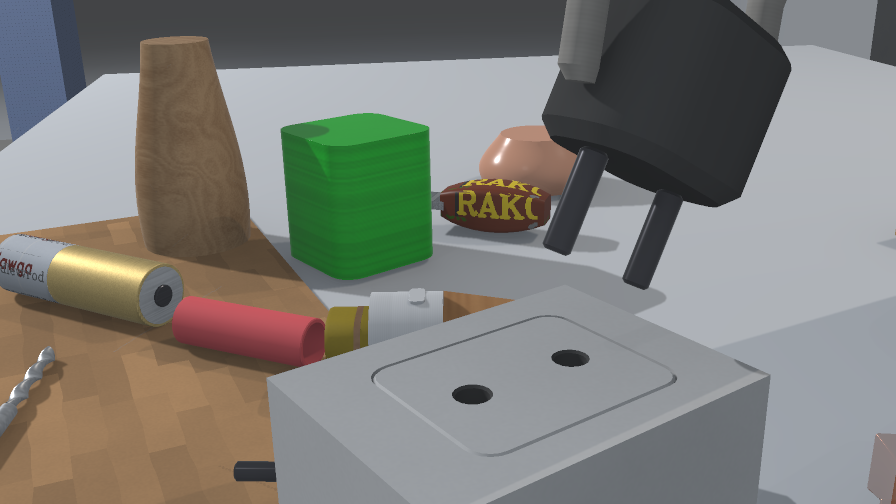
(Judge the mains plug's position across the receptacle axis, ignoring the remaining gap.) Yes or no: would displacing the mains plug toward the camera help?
Yes

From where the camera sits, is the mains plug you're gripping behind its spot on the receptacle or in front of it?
Behind

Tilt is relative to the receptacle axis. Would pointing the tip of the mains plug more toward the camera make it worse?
Yes

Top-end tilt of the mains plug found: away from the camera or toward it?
The top end is tilted 22° away from the camera.

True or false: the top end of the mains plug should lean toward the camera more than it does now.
True

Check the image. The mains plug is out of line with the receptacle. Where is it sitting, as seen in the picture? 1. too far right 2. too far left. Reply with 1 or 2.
1

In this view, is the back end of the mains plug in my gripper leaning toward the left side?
No
